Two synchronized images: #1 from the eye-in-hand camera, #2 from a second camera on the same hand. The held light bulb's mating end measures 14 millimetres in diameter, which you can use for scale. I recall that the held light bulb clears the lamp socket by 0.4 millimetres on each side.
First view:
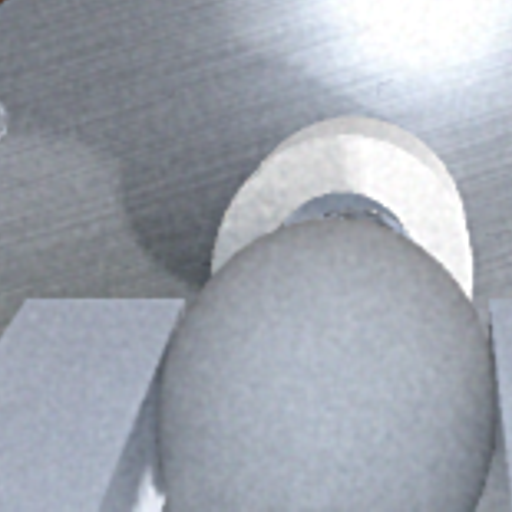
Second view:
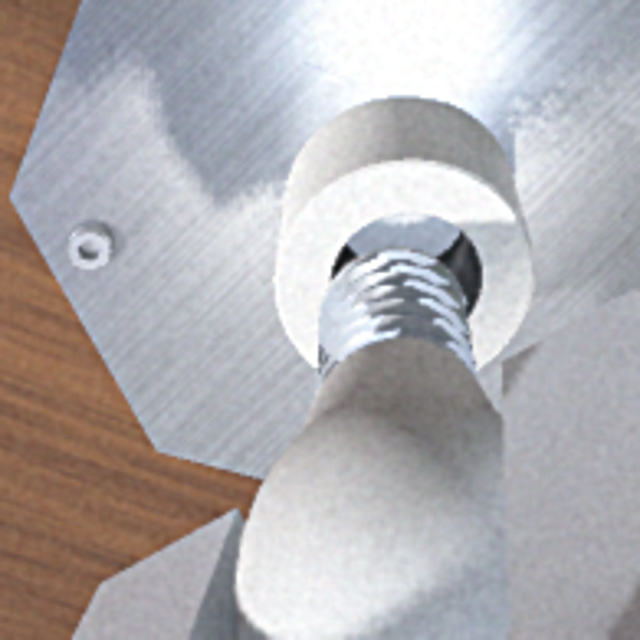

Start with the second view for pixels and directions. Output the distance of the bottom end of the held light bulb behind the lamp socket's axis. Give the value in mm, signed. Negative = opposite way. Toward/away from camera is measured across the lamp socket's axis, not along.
0.7

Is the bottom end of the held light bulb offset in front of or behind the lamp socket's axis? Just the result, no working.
behind

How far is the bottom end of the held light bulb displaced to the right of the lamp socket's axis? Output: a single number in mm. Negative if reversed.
-1.5

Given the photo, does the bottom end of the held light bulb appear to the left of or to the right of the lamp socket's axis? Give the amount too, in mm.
left, 1.5 mm

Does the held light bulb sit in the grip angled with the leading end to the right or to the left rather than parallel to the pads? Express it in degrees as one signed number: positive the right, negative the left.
0
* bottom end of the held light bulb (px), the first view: (356, 283)
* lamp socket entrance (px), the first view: (341, 273)
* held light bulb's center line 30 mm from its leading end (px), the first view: (327, 408)
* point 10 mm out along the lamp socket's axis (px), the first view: (333, 304)
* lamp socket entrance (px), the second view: (406, 281)
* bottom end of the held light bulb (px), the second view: (392, 310)
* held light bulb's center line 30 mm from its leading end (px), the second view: (407, 586)
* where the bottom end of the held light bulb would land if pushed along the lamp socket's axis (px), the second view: (392, 289)
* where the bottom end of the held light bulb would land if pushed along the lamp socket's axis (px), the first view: (358, 274)

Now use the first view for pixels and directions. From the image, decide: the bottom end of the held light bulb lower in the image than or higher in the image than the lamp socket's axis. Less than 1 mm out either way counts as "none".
none

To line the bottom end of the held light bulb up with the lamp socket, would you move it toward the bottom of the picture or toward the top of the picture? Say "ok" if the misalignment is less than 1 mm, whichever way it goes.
ok
